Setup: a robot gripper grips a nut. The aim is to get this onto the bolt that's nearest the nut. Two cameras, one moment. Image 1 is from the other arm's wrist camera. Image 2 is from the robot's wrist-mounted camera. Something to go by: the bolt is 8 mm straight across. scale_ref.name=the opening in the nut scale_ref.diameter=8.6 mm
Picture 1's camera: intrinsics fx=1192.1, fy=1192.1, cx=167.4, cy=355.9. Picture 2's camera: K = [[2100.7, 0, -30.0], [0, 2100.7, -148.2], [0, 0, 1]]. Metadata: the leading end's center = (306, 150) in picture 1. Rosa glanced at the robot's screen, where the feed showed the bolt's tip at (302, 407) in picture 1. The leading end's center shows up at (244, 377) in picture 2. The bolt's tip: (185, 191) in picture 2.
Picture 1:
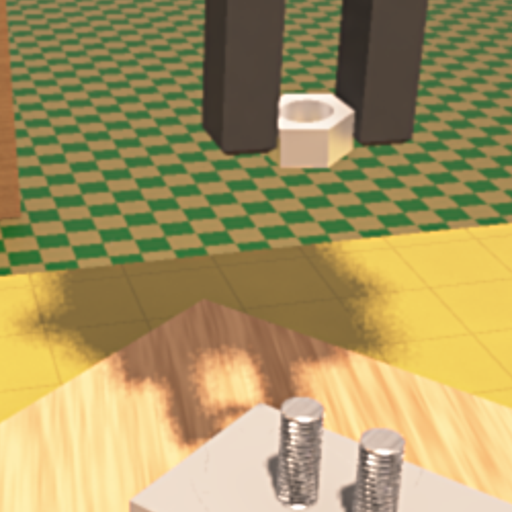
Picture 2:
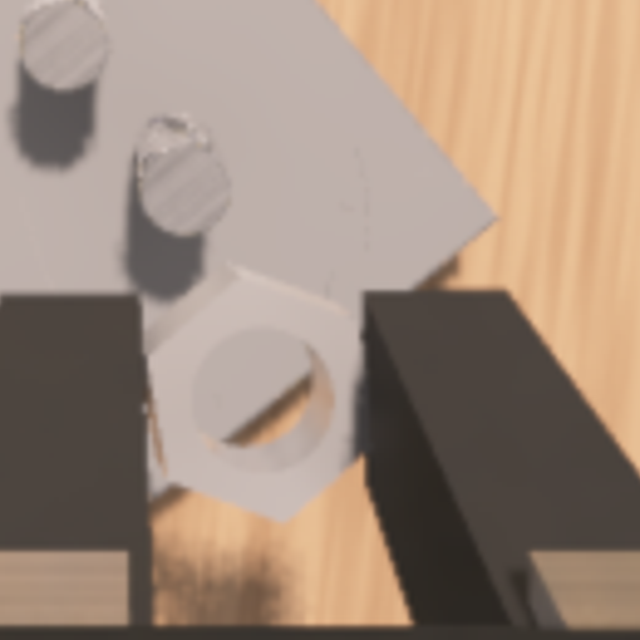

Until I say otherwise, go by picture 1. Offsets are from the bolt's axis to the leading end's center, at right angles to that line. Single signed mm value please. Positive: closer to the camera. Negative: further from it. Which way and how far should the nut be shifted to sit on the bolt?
2.3
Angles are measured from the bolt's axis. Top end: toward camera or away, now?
toward
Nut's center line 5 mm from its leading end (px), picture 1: (306, 121)
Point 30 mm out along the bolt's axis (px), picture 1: (312, 255)
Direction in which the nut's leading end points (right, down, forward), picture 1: [0.06, 0.81, 0.59]
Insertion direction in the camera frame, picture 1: [0.00, 0.86, 0.51]
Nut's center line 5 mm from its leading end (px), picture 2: (257, 393)
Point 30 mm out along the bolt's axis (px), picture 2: (207, 270)
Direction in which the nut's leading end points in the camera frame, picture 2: [-0.03, 0.06, 1.00]
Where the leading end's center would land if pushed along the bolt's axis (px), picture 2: (199, 225)
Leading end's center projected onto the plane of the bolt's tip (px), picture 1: (291, 400)
